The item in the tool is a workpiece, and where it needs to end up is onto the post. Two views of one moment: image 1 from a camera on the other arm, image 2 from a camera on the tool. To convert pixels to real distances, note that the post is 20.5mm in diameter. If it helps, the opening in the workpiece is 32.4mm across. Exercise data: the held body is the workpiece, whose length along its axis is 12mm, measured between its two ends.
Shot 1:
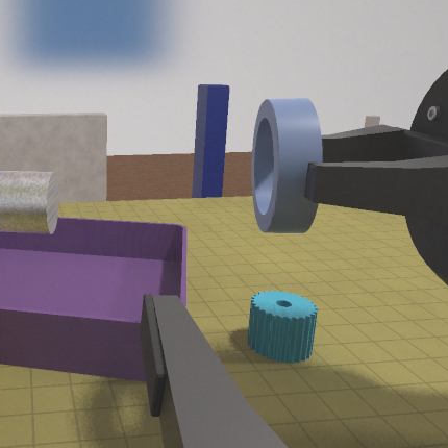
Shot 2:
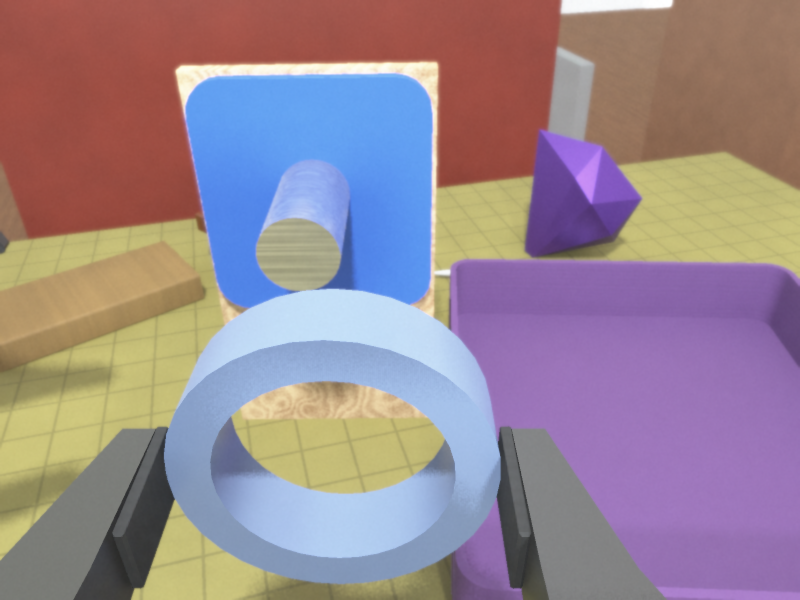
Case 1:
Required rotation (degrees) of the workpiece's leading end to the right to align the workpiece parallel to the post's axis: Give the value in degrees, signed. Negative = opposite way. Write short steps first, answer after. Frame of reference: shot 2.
Leading end at (340, 417)
10 mm back along its center line: (334, 466)
If it were straight, that would be at (335, 468)
The difference has a component of 0.8 px to the left
At about 7.38 px/mm, that's 0.8 / 7.38 = 0.1 mm
Its tail end leans asin(0.1 / 10) = 1° that way, so its leading end points to the right
Final answer: -1

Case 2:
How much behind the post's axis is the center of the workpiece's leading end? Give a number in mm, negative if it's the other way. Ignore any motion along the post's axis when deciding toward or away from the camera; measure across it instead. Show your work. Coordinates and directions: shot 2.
Shot 2: leading end at (340, 417), post at (298, 255)
Shot 1: leading end at (263, 166), post at (53, 203)
Let g be the gap along the axis, d the offset away from shot 2's camera, and s the offset to the right in shot 2
s ≈ 13.2 mm
In shot 2 it looks 21.5 mm out along the axis: 0.51 g + 0.86 d - 0.07 s = 21.5
In shot 1 it looks 69.5 mm out along the axis: 0.98 g + 0.01 d + 0.2 s = 69.5
Solving: g = 68.4 mm, d = -14.5 mm
Final answer: -14.5

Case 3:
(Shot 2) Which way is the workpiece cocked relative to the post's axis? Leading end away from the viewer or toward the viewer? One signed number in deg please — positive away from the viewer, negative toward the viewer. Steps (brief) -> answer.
If it were straight, the workpiece would be seen about 43° from end-on
It's seen about 41° from end-on
Its tail end leans 43 - 41 = 2° toward the viewer, so its leading end points away from the viewer
Final answer: 2

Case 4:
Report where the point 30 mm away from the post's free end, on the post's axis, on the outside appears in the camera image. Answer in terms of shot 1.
(144, 206)

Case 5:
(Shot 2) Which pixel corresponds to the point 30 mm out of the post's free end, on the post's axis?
(279, 327)

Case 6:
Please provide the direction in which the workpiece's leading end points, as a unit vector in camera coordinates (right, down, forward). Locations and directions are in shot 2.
[0.00, -0.52, 0.86]

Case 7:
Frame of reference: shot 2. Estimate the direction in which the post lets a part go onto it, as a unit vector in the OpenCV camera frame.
[0.00, -0.55, 0.84]

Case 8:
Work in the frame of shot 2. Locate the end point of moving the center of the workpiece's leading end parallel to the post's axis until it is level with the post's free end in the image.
(362, 214)

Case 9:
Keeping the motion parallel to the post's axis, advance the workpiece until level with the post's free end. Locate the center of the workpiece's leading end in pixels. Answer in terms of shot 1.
(61, 161)
